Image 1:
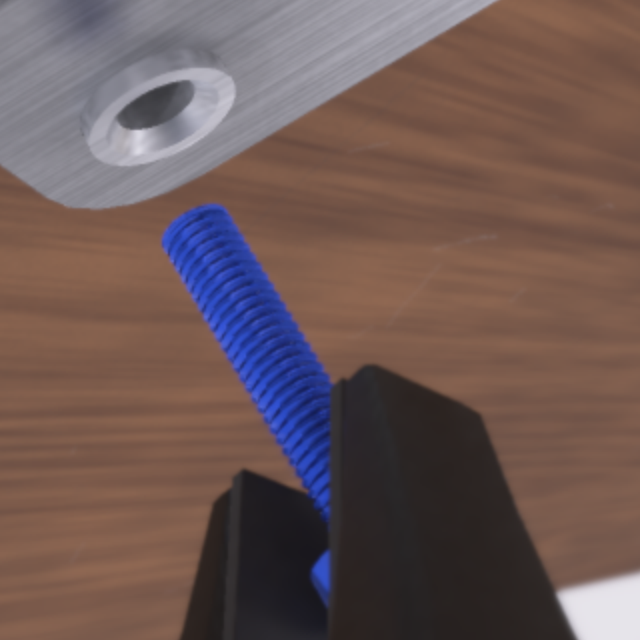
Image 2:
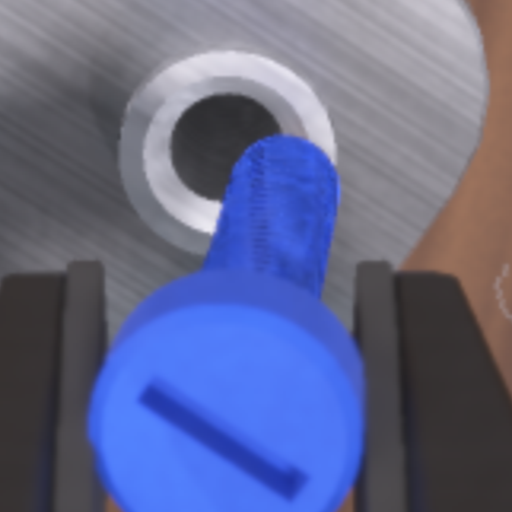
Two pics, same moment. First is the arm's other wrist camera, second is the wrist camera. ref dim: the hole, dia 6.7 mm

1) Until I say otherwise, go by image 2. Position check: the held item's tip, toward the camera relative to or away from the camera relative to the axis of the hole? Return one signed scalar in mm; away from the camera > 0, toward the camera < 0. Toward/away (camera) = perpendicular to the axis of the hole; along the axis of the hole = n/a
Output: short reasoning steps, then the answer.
Image 2: tip at (285, 184), hole at (226, 155)
Image 1: tip at (193, 226), hole at (163, 118)
Let g be the gap along the axis, d the offset away from image 2's camera, and s the offset to the right in image 2
s ≈ 3.2 mm
In image 2 it looks 1.6 mm out along the axis: 0.3 g + 0.95 d - 0.03 s = 1.6
In image 1 it looks 8.7 mm out along the axis: 0.87 g - 0.34 d + 0.35 s = 8.7
Solving: g = 8.4 mm, d = -0.9 mm
=> -0.9
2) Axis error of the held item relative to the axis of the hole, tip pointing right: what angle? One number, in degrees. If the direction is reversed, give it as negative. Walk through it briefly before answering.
Tip at (285, 184)
30 mm back along its center line: (233, 398)
If it were straight, that would be at (300, 405)
The difference has a component of 67.1 px left
At about 23.32 px/mm, that's 67.1 / 23.32 = 2.9 mm
Its tail end leans asin(2.9 / 30) = 6° that way, so its tip points right
=> 6
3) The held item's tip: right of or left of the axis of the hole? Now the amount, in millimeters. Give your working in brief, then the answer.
Tip at (285, 184), hole at (226, 155)
Gap along the axis ≈ 8.3 mm
Pushed straight in, it lands at (282, 139)
Its miss has a component of 56.3 px right
Scale that way ≈ 17.42 px/mm
Offset = 56.3 / 17.42 = 3.2 mm
=> Right, 3.2 mm
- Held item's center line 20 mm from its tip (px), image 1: (317, 432)
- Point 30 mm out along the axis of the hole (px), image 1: (326, 447)
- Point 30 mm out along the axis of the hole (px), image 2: (226, 353)
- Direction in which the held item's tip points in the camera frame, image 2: [0.10, -0.26, 0.96]
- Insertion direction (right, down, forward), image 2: [0.00, -0.27, 0.96]
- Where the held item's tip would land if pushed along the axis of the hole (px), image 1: (152, 143)
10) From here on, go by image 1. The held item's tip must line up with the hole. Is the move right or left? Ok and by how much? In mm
Right, 1.6 mm
